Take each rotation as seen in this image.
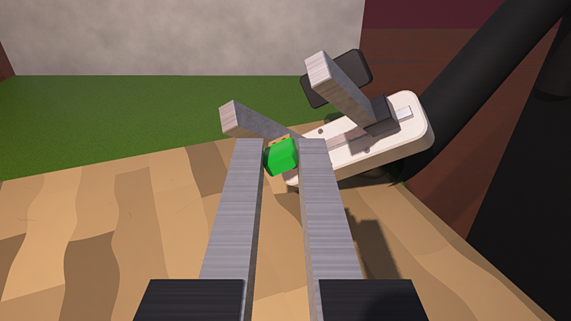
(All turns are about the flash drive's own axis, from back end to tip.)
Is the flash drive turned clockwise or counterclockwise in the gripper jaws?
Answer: counterclockwise
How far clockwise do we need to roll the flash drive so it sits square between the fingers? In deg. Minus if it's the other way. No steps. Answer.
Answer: 25
